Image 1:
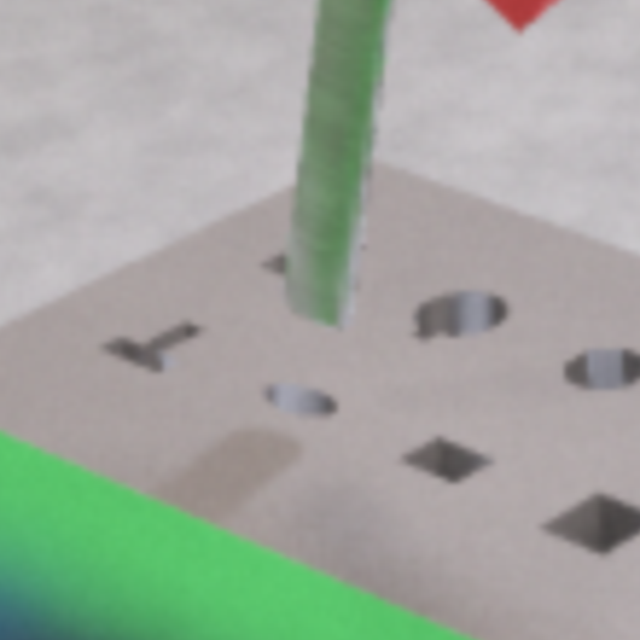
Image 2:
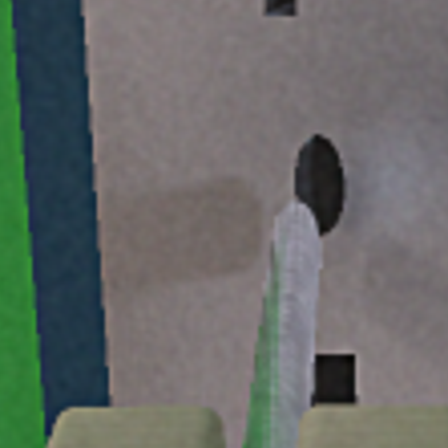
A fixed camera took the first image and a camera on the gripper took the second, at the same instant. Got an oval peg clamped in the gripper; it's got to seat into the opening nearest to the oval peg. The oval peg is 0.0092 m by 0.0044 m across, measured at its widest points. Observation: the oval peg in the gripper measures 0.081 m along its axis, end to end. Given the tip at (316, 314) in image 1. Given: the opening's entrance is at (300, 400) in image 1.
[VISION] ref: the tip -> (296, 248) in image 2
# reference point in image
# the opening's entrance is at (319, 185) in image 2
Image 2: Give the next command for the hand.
Tilt the oval peg's back end 10° left and 5° up in the image, pivoting on its tip. Move the oval peg 3.5 mm up in the image. Then guide it straight in.
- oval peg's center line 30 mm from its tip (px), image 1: (351, 30)
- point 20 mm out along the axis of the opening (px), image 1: (284, 220)
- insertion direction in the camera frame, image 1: [0.01, 0.92, 0.39]
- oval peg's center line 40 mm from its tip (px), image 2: (277, 432)
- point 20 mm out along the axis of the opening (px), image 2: (271, 234)
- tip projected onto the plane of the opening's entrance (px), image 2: (320, 222)
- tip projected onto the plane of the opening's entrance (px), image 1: (324, 410)
